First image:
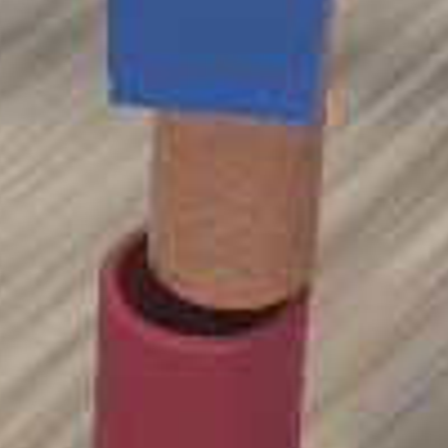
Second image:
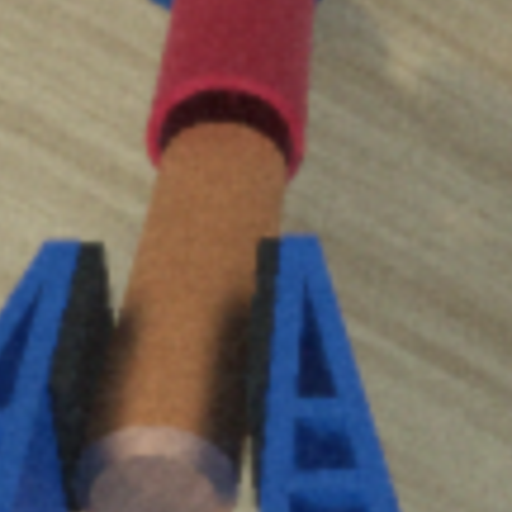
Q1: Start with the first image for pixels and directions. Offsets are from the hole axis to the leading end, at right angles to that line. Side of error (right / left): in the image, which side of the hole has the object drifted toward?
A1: Right
